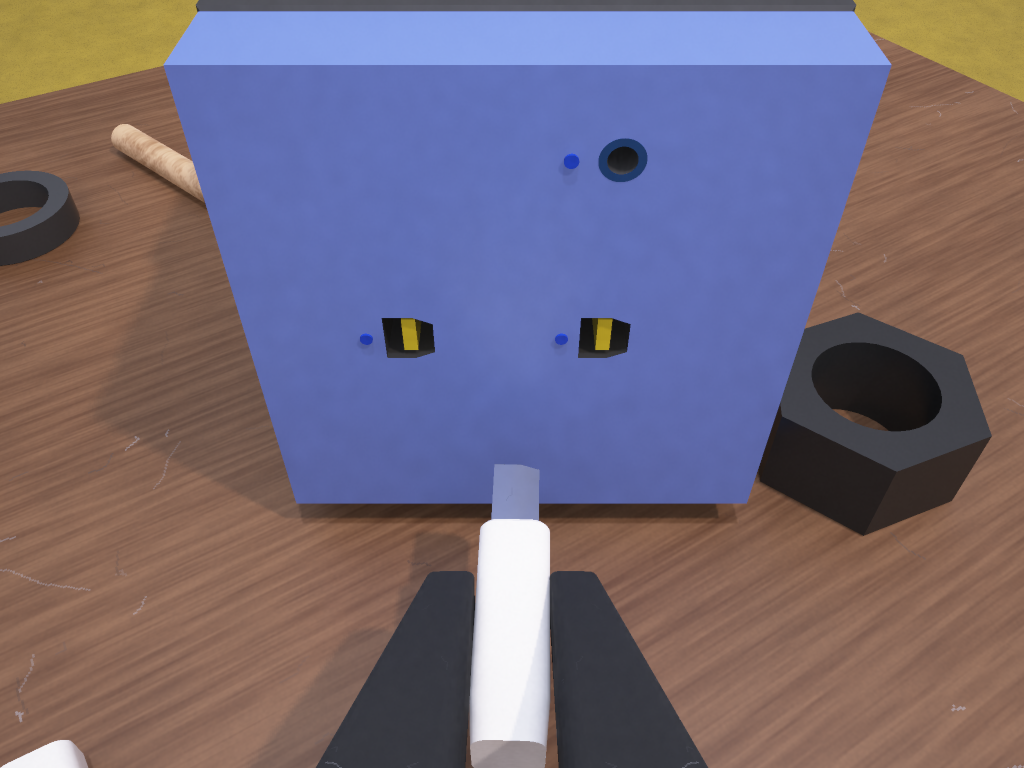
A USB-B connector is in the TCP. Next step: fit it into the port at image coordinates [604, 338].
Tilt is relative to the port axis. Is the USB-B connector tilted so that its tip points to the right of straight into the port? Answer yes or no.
yes
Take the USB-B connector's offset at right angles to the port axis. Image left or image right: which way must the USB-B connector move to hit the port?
Image right
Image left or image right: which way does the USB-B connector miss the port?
Image left
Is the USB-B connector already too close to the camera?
No
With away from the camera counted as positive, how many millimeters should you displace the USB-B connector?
-20.7 mm
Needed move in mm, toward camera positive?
20.7 mm
